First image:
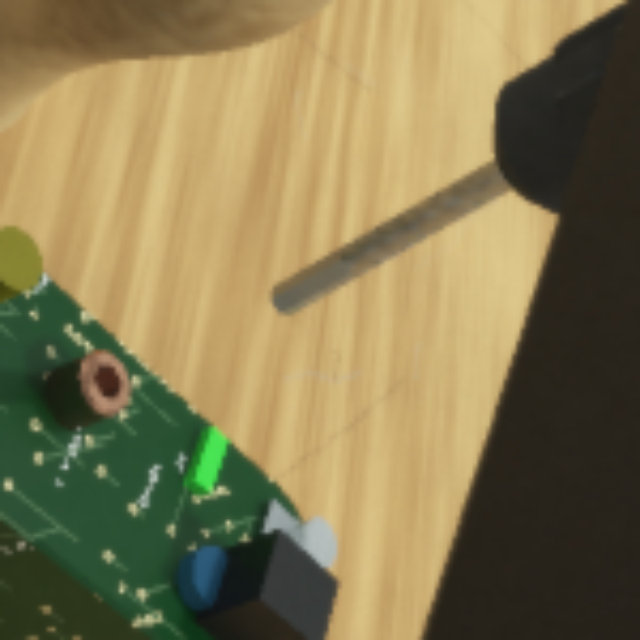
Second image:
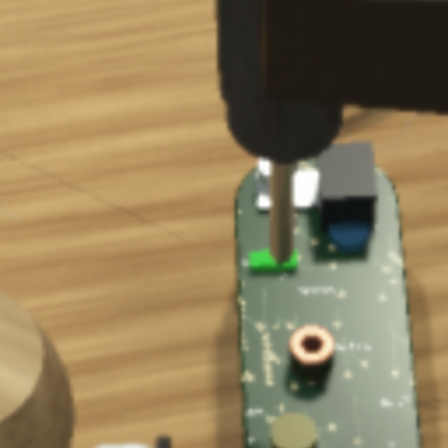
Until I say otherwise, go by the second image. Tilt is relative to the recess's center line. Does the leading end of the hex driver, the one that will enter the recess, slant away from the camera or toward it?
away

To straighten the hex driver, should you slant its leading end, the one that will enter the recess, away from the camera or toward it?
toward

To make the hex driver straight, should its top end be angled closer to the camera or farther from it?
It should be angled farther from the camera.

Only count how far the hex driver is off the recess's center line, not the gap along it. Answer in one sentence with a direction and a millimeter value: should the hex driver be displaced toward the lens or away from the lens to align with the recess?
It should be displaced 2.2 mm toward the lens.

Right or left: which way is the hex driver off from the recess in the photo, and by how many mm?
Left, 4.6 mm
